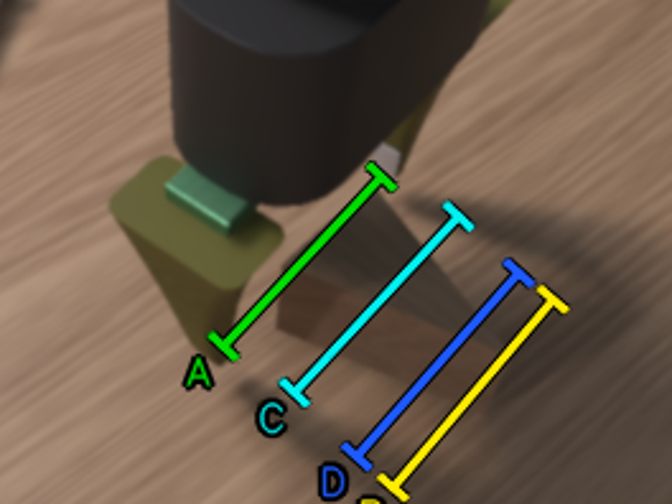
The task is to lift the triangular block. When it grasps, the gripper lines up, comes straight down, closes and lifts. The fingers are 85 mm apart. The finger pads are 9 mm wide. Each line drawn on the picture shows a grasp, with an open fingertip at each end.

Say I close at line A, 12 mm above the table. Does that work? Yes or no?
No
